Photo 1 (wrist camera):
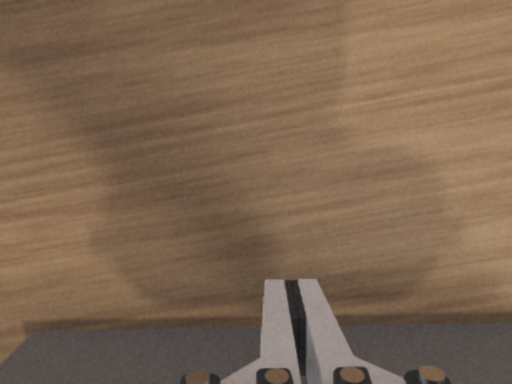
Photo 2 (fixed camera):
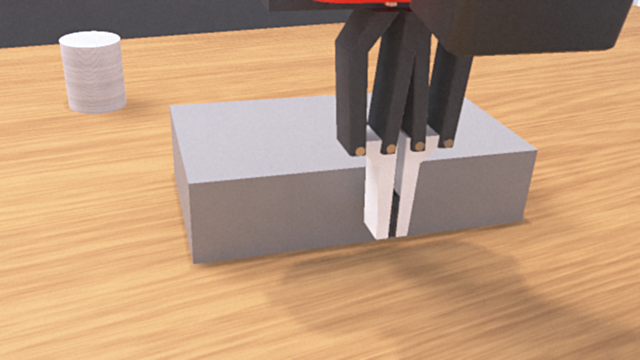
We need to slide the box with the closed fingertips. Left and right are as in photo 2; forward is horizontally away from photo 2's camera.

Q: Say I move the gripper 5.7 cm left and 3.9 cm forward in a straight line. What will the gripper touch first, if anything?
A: The box
